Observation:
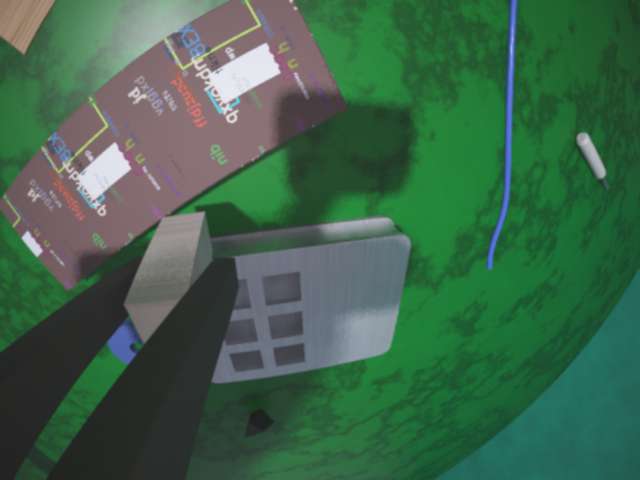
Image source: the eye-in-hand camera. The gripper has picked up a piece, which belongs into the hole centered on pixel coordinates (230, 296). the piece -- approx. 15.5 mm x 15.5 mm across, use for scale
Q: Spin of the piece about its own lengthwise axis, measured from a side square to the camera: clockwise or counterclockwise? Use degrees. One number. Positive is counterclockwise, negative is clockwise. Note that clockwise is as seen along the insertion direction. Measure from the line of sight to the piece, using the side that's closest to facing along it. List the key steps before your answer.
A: Across its tip, its midline runs from [170, 235] to [206, 230]
Square to the camera, that would run from [170, 227] to [205, 238]
So it's rolled about 27° counterclockwise
=> 27

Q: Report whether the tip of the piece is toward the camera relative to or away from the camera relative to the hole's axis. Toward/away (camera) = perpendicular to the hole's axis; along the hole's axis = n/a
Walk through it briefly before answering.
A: Tip at [188, 232], hole at [230, 296]
Gap along the axis ≈ 3.9 mm
Pushed straight in, it lands at [189, 227]
Its miss has a component of 62.6 px toward the camera
Scale that way ≈ 2.11 px/mm
Offset = 62.6 / 2.11 = 29.7 mm
=> toward

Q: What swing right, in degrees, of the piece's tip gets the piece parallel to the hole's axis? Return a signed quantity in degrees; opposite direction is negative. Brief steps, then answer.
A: Tip at [188, 232]
30 mm back along its center line: [174, 283]
If it were straight, that would be at [174, 283]
The difference has a component of 0.0 px right
At about 3.5 px/mm, that's 0.0 / 3.5 = 0.0 mm
Its rear end leans asin(0.0 / 30) = 0° that way
=> 0
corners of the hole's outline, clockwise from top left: [207, 283], [246, 278], [251, 307], [215, 312]
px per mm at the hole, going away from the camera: 1.8
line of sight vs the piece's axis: 29°
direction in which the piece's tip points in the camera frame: [-0.24, -0.48, 0.84]
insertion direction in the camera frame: [-0.24, -0.48, 0.84]
